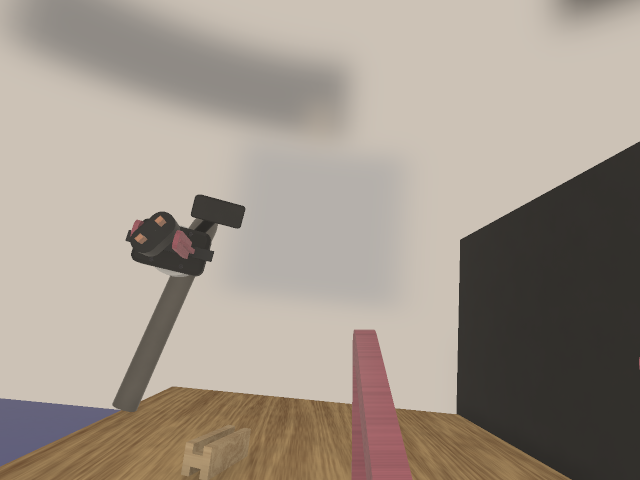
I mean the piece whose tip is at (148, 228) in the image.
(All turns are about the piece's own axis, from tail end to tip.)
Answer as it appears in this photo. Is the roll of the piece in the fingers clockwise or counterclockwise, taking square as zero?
clockwise
